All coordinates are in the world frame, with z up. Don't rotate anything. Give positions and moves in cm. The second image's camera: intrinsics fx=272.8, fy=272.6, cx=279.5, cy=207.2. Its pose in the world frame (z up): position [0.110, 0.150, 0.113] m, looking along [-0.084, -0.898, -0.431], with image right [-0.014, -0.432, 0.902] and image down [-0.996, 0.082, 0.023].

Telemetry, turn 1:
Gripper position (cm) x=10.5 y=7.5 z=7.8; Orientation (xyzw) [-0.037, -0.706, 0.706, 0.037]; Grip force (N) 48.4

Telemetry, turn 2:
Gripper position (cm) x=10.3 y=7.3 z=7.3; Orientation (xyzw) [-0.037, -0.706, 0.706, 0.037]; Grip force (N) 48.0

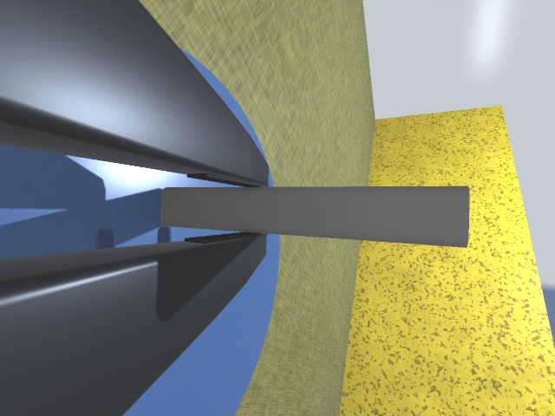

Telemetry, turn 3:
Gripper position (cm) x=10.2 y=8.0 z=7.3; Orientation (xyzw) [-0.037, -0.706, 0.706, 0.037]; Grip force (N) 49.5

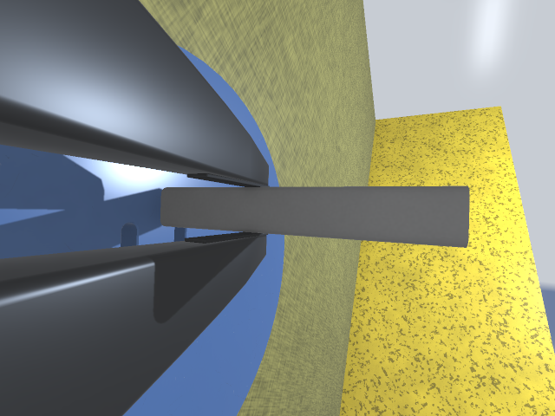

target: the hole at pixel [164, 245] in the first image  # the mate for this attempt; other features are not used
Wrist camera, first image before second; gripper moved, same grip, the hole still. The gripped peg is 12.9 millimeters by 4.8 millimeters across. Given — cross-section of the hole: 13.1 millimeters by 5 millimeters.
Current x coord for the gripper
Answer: 10.2
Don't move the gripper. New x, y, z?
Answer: x=10.2 y=8.0 z=7.3
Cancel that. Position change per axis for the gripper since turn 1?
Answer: x=-0.3 y=0.5 z=-0.5
